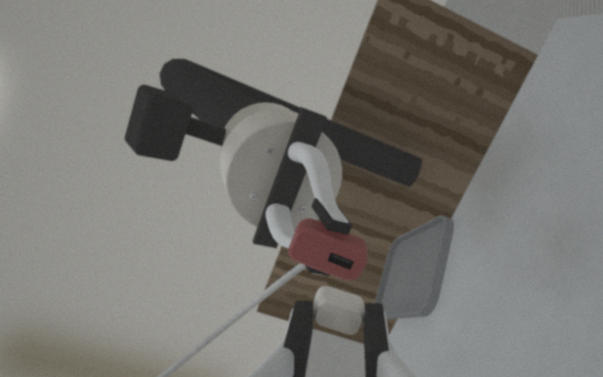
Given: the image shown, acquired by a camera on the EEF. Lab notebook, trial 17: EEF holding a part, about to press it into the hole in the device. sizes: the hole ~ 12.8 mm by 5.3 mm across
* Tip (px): (338, 294)
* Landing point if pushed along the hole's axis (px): (342, 257)
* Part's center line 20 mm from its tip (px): (338, 308)
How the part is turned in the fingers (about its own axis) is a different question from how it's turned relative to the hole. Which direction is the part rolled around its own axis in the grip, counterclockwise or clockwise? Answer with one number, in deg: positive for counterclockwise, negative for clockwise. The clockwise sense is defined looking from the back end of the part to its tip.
-17
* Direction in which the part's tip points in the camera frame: [-0.04, -0.13, 0.99]
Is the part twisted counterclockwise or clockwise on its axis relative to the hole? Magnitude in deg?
4° counterclockwise
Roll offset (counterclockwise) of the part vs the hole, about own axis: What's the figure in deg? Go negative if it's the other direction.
4
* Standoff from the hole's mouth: 39 mm
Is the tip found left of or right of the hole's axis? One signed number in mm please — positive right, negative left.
1
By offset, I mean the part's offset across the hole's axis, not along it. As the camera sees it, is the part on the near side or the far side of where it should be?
the near side
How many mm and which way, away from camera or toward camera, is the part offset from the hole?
2 mm toward the camera.
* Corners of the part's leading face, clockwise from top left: (326, 285), (354, 294), (350, 304), (323, 295)
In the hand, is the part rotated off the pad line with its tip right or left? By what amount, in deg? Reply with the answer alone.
1° left
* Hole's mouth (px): (340, 261)
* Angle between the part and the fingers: 12°
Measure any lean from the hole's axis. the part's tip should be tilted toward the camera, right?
yes
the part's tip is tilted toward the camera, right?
no
